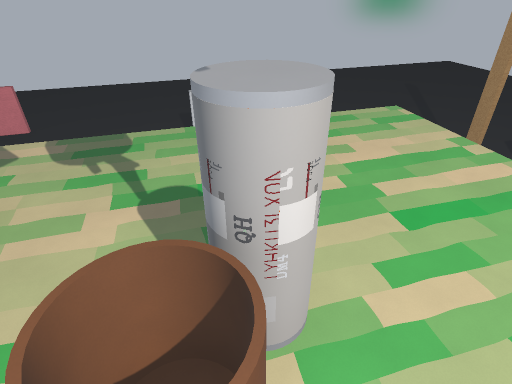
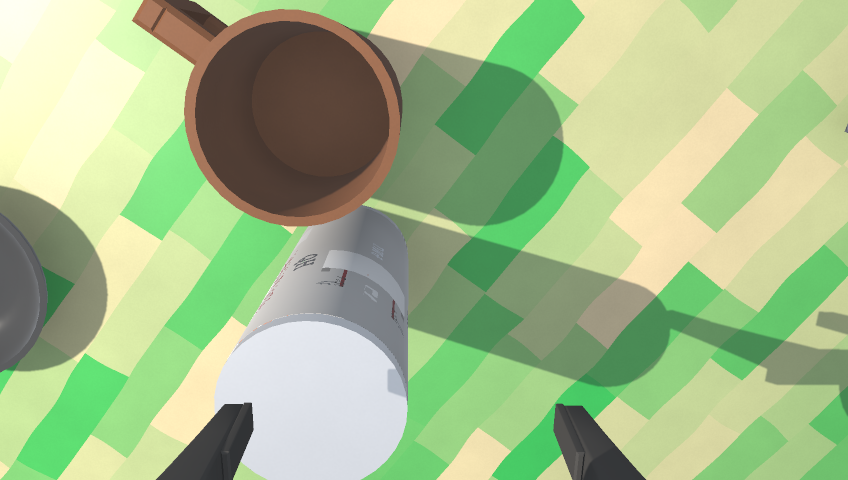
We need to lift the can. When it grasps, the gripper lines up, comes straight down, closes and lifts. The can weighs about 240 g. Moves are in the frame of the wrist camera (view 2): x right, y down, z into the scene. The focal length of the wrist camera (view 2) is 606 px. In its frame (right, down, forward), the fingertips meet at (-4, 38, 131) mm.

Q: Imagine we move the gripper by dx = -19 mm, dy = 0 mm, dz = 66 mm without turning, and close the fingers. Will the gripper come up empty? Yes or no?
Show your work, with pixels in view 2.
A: Open fingertips: (252, 357) and (453, 358)
Their height above the table: 103 mm
Way in: a finger hits the can at (221, 418).
Answer: Yes
